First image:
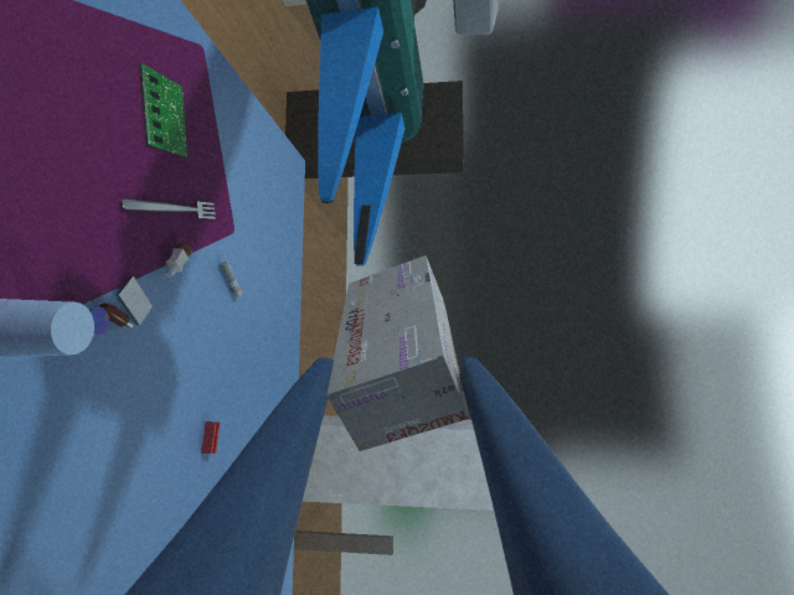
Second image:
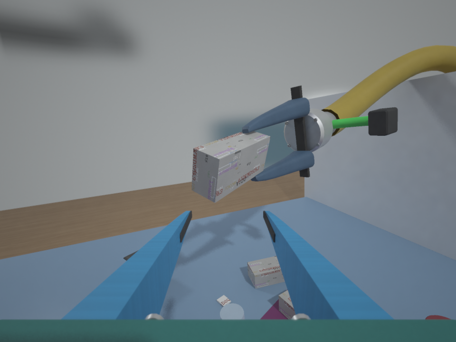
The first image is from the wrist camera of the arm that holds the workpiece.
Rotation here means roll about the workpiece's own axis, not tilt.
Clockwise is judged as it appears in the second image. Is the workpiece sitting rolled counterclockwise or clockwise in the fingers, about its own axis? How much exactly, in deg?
21° clockwise
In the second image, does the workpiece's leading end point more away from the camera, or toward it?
Toward
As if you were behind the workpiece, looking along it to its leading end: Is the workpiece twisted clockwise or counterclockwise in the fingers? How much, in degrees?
21° counterclockwise
